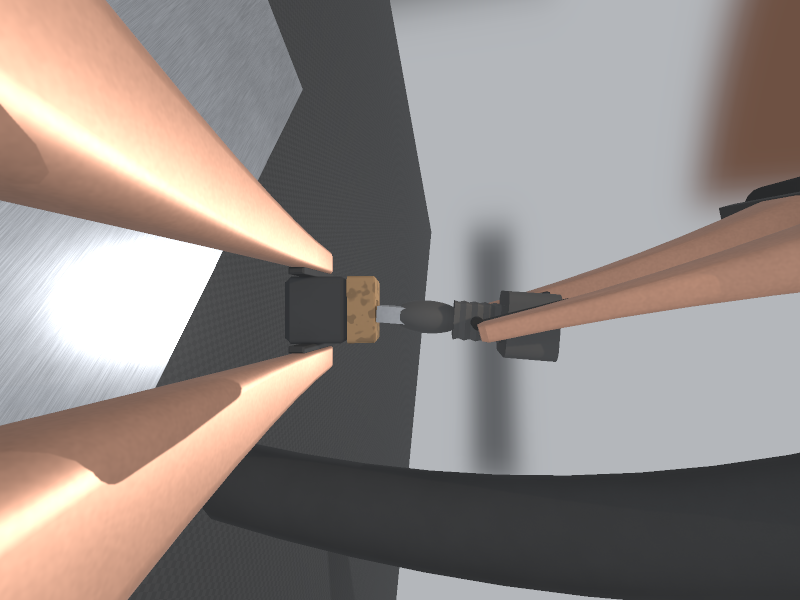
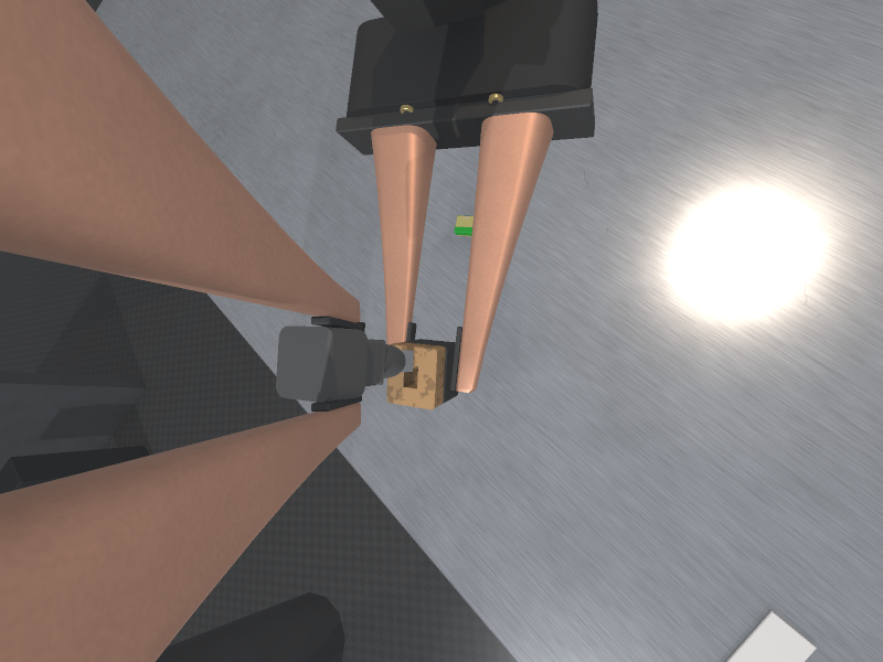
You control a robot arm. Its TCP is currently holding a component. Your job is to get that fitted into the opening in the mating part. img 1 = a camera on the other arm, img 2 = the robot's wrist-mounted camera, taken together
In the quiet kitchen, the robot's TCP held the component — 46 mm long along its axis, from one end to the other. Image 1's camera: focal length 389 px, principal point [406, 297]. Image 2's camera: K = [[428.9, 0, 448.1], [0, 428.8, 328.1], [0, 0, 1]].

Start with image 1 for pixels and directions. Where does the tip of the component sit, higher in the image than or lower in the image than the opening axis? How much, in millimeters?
1.0 mm lower
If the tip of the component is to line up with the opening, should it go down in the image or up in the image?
up
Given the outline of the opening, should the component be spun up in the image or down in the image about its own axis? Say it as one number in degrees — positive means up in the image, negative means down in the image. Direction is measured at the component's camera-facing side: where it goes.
4
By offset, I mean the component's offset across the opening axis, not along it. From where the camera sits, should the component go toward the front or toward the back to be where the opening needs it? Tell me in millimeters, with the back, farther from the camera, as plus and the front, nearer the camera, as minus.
+5.2 mm
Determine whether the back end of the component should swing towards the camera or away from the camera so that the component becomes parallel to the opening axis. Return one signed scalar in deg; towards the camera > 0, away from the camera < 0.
-6
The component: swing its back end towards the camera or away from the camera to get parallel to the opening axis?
away
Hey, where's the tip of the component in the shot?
[378, 313]
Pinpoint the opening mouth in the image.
[377, 309]
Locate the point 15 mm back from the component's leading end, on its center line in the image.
[433, 317]
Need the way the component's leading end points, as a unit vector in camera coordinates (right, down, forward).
[-0.99, -0.07, 0.10]
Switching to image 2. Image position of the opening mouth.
[410, 376]
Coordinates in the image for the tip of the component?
[407, 360]
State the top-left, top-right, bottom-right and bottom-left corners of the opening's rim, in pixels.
[404, 364], [418, 366], [417, 389], [403, 386]
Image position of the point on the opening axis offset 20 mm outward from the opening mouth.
[378, 387]
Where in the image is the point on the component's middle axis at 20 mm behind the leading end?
[371, 361]
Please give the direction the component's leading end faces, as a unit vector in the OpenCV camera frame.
[0.44, 0.06, 0.90]
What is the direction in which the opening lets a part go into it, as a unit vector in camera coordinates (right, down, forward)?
[0.37, -0.05, 0.93]
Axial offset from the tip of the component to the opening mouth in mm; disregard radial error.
0.6 mm
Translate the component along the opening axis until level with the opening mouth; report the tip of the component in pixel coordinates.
[408, 360]
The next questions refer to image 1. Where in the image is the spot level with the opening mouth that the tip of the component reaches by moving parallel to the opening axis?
[376, 313]
